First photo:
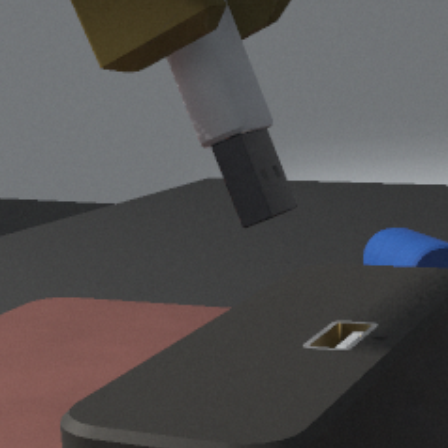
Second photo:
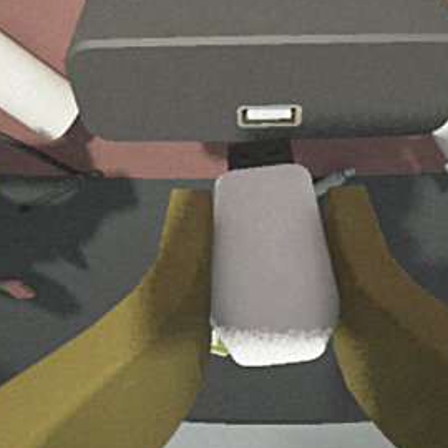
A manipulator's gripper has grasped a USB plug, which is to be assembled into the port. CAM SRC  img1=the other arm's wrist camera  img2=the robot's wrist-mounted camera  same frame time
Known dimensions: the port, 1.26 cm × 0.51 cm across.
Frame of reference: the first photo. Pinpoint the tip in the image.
(271, 218)
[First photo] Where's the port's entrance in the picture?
(341, 335)
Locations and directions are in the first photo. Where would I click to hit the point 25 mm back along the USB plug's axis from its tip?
(204, 48)
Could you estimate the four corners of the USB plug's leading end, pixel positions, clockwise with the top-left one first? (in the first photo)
(242, 229), (270, 218), (298, 207), (272, 217)
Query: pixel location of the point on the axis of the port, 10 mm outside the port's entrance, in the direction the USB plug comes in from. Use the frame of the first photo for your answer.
(339, 264)
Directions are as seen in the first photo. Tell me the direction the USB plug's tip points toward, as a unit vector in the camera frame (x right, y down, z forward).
[0.37, 0.93, 0.00]
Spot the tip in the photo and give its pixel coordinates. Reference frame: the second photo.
(259, 149)
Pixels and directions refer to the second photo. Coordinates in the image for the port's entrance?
(269, 116)
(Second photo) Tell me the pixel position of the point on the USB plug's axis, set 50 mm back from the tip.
(278, 350)
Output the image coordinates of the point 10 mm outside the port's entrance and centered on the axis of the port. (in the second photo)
(271, 150)
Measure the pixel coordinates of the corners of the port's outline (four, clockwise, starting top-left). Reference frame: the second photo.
(241, 108), (298, 107), (297, 123), (241, 124)
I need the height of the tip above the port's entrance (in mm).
16.8 mm
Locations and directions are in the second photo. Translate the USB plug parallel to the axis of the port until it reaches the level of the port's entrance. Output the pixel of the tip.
(257, 89)
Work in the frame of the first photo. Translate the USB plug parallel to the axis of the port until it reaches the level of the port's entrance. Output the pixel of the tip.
(276, 335)
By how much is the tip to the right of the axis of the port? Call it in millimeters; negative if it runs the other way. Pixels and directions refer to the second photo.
-2.3
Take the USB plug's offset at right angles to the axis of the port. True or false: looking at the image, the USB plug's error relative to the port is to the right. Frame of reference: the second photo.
False
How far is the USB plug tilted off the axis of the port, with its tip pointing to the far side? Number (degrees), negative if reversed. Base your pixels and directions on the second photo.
21
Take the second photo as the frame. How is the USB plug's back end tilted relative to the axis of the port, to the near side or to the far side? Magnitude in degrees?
near side, 21°
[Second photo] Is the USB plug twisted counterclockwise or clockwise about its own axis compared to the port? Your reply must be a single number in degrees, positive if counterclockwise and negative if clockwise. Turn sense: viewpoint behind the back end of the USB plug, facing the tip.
5
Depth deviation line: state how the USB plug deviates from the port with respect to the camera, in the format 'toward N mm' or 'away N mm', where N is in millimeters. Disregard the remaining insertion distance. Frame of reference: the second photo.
toward 8.6 mm
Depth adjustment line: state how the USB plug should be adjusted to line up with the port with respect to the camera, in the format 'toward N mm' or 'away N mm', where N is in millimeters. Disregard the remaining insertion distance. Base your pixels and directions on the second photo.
away 8.6 mm
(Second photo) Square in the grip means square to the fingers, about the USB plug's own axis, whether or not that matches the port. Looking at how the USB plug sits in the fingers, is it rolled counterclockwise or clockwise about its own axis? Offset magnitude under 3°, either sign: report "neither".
counterclockwise
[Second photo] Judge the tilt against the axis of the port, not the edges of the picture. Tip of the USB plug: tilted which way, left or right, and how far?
2° to the left
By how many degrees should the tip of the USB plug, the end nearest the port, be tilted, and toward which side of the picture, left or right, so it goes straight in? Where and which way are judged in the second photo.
2° to the right
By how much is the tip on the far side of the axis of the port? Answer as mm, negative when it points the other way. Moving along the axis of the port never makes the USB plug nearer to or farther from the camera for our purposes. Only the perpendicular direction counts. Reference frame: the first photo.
0.6
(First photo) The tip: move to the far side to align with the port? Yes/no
no
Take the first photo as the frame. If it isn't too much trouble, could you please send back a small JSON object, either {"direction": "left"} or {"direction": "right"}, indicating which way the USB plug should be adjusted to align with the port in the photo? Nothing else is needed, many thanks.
{"direction": "right"}
